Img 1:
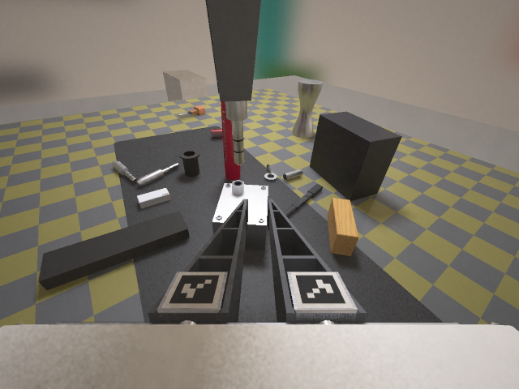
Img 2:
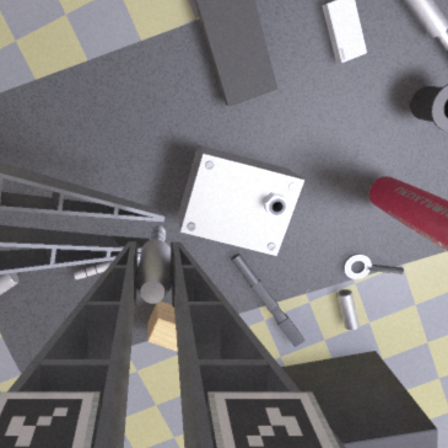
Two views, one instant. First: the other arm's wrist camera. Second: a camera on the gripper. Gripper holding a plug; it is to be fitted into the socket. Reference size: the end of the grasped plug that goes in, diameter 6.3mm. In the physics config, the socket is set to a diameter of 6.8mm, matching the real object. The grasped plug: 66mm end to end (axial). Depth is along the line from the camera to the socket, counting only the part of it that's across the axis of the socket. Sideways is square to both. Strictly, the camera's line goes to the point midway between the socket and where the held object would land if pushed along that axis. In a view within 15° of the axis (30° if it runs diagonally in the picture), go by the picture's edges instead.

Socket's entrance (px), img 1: (238, 183)
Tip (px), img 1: (239, 163)
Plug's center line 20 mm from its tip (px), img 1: (237, 133)
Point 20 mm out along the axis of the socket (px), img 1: (237, 167)
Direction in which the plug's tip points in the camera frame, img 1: [0.00, 0.78, 0.63]
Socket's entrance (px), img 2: (277, 206)
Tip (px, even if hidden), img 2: (158, 231)
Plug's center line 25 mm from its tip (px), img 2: (156, 249)
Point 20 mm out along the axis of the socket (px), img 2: (286, 216)
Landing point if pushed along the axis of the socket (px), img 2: (157, 195)
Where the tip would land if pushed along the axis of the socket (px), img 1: (240, 233)
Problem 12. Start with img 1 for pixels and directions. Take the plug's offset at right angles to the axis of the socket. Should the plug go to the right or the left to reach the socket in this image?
The left
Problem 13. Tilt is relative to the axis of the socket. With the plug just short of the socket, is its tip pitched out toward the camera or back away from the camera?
Back away from the camera
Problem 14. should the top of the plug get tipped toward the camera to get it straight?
no
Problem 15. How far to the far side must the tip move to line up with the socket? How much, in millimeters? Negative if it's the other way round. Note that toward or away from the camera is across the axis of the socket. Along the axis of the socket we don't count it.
71
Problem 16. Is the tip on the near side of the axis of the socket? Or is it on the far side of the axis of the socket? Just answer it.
Near side
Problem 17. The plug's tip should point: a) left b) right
a
